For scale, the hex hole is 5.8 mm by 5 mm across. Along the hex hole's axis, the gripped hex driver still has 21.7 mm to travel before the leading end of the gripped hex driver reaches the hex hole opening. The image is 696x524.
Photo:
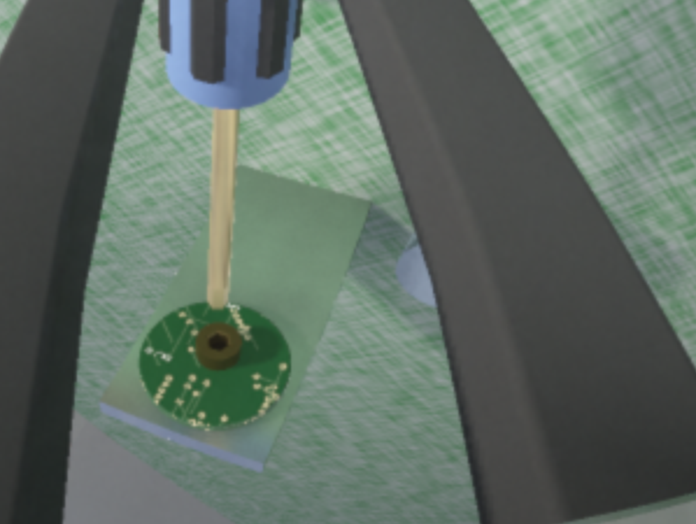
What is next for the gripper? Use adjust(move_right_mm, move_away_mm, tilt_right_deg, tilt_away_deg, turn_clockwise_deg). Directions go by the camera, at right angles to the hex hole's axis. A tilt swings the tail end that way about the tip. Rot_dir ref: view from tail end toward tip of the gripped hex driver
adjust(0.7, -0.2, 0, 0, 24)
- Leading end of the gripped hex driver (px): [217, 301]
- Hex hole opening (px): [218, 340]
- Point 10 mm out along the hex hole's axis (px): [219, 323]
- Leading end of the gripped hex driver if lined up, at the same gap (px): [220, 302]
